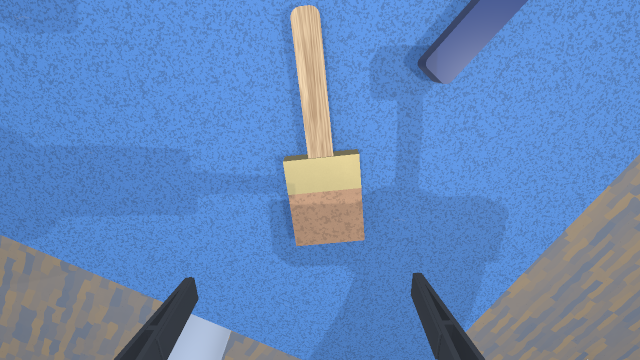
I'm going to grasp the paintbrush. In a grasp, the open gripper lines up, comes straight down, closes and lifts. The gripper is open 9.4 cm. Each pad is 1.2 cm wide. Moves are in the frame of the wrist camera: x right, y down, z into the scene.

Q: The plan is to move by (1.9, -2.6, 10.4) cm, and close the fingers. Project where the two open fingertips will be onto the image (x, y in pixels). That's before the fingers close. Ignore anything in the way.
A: (275, 207) and (396, 204)

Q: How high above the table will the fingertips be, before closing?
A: 0.6 cm

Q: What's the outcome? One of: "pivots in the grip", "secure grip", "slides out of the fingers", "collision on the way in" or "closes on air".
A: secure grip
